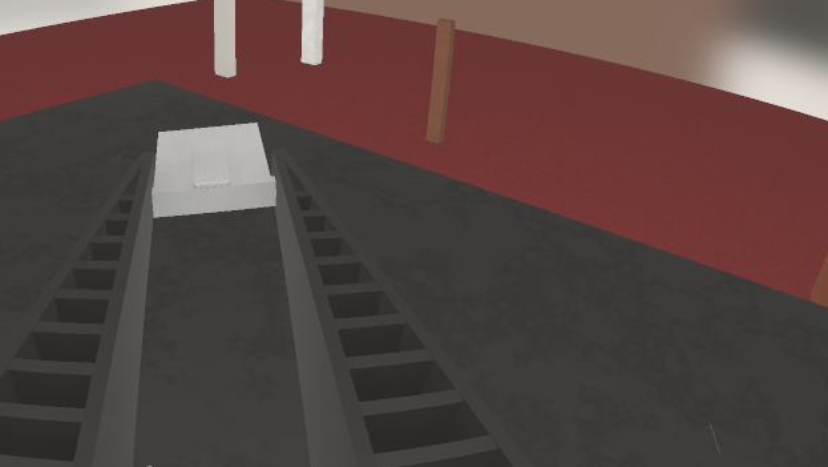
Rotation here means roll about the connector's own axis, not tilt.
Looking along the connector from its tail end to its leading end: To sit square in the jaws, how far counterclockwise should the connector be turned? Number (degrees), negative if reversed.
-4

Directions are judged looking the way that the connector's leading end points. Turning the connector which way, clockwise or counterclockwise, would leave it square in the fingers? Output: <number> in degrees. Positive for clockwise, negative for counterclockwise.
+4
